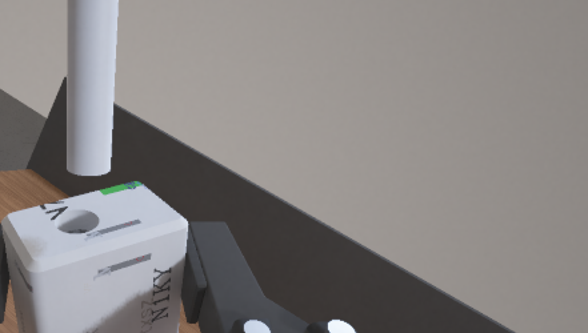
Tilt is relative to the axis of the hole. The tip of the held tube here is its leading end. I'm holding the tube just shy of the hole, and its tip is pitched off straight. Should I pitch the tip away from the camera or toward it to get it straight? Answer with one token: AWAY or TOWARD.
AWAY
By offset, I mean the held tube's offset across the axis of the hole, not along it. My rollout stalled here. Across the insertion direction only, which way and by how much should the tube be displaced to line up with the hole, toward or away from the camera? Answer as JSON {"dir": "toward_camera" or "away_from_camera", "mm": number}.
{"dir": "toward_camera", "mm": 1}
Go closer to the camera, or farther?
Closer.
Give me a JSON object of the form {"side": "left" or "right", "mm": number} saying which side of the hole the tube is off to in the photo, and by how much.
{"side": "right", "mm": 3}
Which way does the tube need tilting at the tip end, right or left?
Right
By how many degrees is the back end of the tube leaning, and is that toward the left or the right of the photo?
4°, toward the right.
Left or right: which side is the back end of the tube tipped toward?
Right
